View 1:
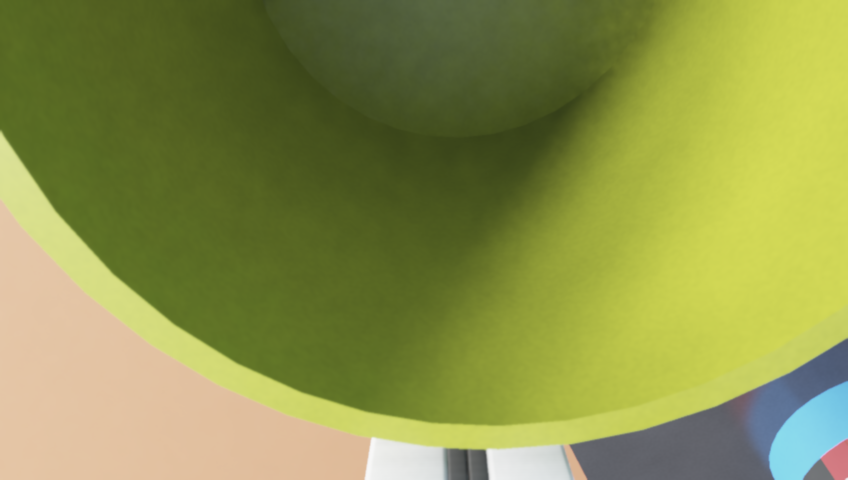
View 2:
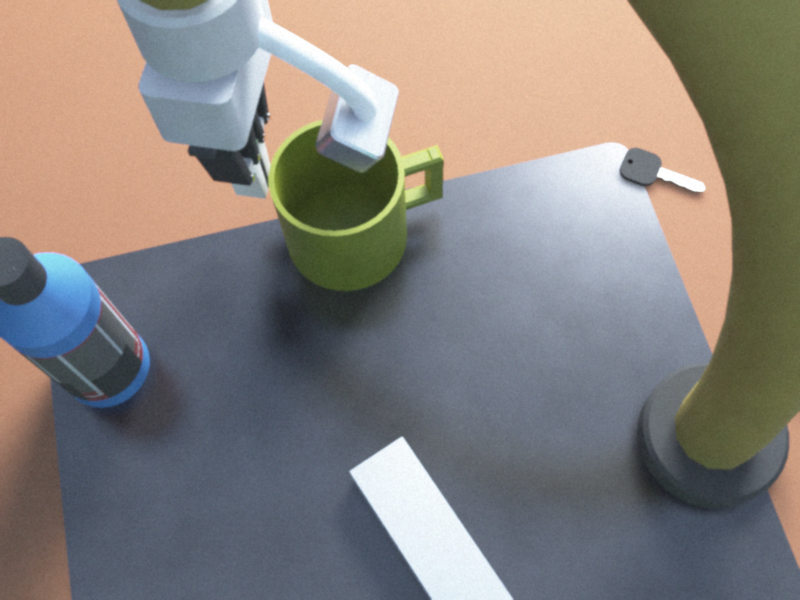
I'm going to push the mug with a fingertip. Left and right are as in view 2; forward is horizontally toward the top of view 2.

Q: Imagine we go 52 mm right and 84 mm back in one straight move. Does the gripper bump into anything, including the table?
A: Yes.
